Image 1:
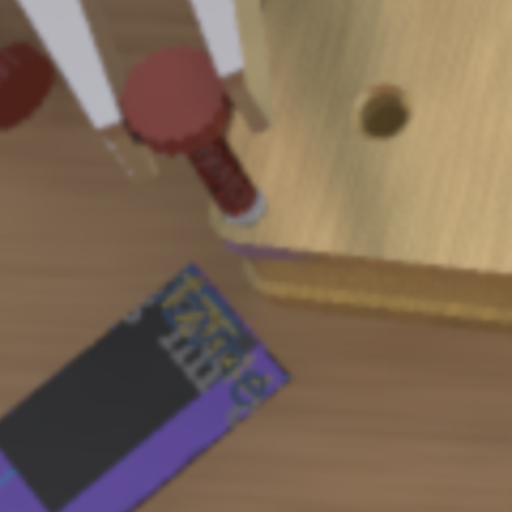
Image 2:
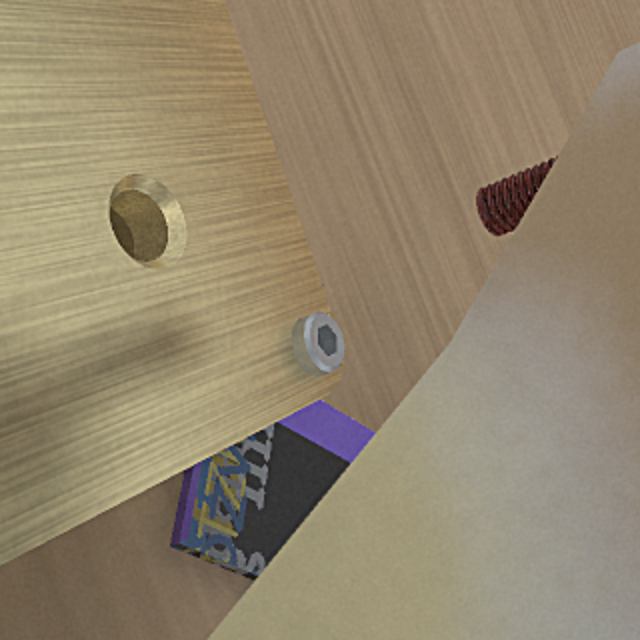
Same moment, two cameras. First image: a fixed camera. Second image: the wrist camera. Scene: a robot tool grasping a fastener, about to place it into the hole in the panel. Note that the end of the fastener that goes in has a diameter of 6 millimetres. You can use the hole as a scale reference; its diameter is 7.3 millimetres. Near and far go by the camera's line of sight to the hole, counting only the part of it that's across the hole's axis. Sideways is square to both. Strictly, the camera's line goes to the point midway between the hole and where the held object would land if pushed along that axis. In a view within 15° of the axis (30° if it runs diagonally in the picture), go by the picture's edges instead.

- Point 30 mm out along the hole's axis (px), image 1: (334, 24)
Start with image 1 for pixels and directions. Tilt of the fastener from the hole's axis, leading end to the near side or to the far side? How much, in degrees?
0°
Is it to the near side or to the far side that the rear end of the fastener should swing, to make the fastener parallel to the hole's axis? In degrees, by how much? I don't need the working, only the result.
0°
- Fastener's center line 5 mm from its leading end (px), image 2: (527, 196)
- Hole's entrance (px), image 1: (381, 112)
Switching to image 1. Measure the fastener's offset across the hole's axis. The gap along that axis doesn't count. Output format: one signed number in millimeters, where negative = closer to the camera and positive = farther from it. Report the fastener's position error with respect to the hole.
-11.9
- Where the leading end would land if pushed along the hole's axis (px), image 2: (328, 277)
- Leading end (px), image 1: (237, 198)
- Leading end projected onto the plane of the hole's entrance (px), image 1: (275, 257)
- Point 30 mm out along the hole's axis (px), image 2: (415, 104)
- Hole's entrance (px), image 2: (149, 221)
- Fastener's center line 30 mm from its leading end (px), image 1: (182, 107)
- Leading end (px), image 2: (489, 212)
